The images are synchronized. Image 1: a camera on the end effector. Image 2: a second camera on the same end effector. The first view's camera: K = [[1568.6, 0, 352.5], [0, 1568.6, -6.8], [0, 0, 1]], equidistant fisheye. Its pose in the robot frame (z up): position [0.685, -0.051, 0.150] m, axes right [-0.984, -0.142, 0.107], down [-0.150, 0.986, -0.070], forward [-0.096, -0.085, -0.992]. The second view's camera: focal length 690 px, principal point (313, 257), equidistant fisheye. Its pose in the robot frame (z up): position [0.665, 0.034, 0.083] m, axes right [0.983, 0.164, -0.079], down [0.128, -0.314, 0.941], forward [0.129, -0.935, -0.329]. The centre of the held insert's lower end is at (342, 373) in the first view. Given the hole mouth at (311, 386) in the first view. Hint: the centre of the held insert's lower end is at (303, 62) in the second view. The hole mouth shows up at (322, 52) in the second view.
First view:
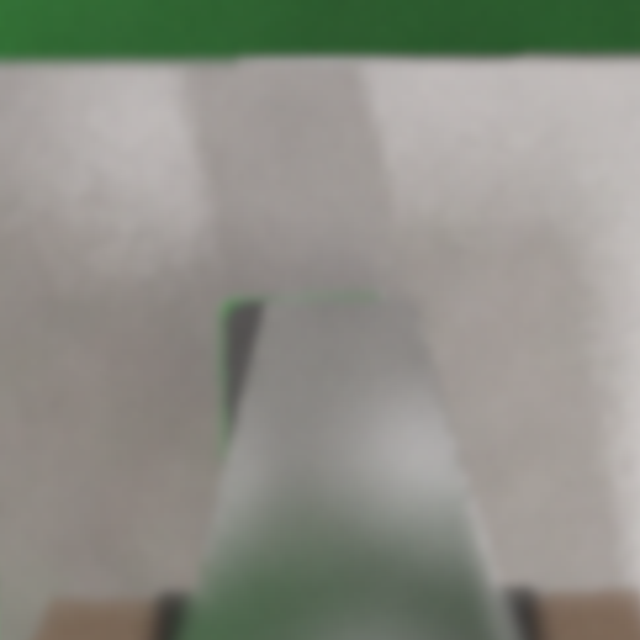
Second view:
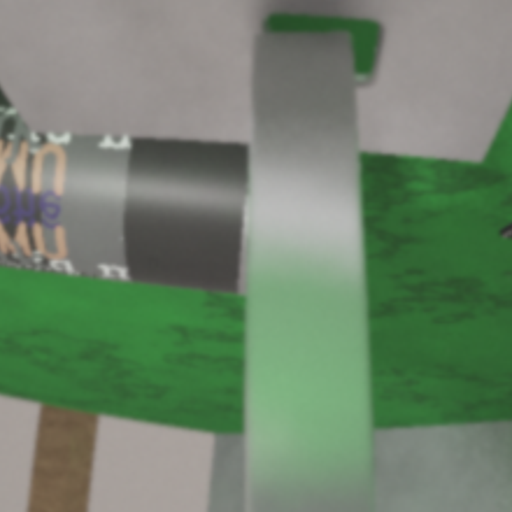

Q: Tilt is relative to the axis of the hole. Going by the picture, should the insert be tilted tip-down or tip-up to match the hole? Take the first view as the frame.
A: tip-down
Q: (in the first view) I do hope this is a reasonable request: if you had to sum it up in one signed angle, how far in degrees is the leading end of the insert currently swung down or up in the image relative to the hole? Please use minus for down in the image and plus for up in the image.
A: +3°
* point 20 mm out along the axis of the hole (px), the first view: (338, 443)
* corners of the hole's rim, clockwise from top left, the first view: (224, 303), (395, 300), (397, 465), (227, 471)
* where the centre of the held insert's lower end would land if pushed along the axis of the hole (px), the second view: (303, 56)
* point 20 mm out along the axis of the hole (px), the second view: (308, 207)
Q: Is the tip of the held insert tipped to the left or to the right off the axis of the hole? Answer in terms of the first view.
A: right
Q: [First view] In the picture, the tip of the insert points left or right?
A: right
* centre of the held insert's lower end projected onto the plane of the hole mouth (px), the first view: (340, 371)
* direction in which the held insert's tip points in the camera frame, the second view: [-0.02, -0.93, 0.38]
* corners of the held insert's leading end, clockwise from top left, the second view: (252, 33), (352, 31), (347, 89), (259, 90)
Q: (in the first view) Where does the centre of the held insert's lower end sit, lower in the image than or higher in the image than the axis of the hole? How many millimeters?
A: higher, 1.1 mm
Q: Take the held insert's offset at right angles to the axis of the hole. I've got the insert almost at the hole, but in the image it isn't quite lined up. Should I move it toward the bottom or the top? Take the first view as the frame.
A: bottom
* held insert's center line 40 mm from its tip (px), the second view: (308, 406)
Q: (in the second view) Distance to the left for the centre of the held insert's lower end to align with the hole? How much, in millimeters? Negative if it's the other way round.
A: -2.1
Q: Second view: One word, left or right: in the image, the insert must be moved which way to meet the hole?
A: right
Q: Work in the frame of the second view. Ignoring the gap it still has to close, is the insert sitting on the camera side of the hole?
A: No
